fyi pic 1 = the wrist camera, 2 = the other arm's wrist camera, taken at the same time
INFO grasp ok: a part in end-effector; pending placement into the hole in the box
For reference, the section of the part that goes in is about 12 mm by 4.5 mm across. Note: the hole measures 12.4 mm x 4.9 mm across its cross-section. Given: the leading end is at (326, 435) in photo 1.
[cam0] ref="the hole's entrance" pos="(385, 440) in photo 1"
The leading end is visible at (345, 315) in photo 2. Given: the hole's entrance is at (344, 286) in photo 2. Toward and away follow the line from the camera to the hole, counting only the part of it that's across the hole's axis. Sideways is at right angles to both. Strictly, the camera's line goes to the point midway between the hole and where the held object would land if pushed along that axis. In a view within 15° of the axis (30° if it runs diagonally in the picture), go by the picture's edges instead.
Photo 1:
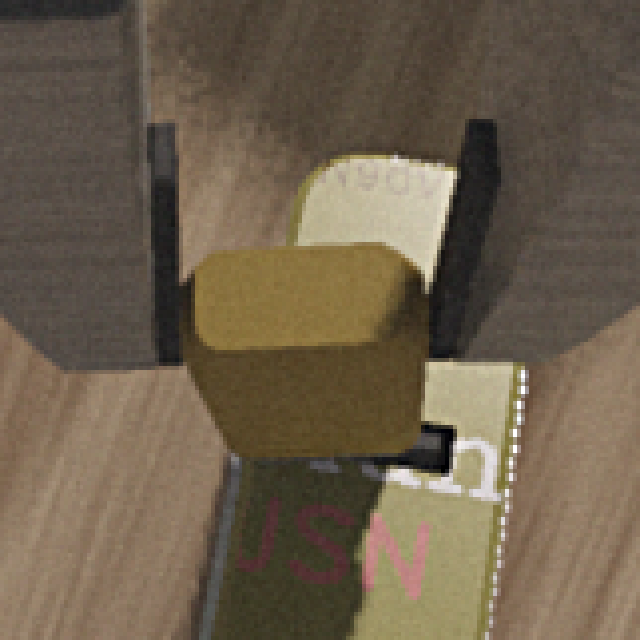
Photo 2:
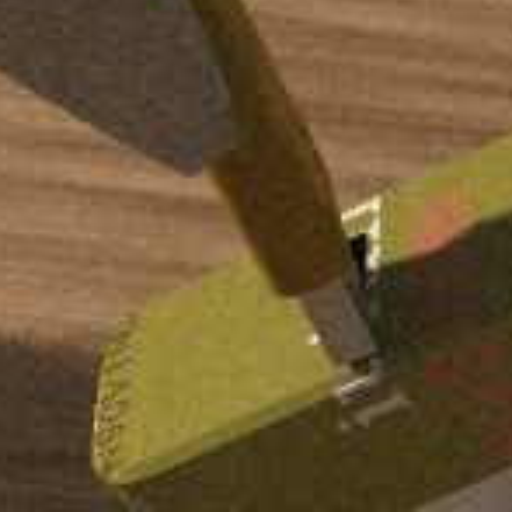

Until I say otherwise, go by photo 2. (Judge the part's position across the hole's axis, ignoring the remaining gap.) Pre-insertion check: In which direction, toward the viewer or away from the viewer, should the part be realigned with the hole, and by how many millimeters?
Away from the viewer, 5 mm
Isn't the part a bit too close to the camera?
Yes
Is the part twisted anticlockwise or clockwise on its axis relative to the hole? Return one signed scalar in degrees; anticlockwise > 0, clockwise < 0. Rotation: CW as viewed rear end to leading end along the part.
12
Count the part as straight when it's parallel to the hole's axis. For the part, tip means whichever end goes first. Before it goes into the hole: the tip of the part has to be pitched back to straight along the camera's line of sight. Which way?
Toward the lens
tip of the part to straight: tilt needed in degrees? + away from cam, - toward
-9°
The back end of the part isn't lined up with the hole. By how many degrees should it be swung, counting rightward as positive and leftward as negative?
-10°
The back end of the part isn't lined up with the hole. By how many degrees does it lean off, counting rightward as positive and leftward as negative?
+10°
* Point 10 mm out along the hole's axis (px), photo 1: (395, 394)
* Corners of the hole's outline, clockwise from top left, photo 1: (320, 403), (458, 426), (451, 477), (311, 453)
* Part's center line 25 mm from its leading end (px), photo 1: (315, 377)
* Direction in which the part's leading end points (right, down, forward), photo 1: [0.02, 0.07, 1.00]
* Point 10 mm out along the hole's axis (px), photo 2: (286, 220)
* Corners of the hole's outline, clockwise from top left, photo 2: (324, 249), (367, 229), (365, 324), (320, 344)
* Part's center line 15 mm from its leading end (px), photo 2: (289, 209)
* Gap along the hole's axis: 1 mm
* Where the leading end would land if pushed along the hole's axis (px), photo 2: (351, 322)
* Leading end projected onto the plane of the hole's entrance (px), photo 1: (325, 440)
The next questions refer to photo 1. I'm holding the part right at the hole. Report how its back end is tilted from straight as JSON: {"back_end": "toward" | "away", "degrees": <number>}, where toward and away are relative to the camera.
{"back_end": "toward", "degrees": 13}
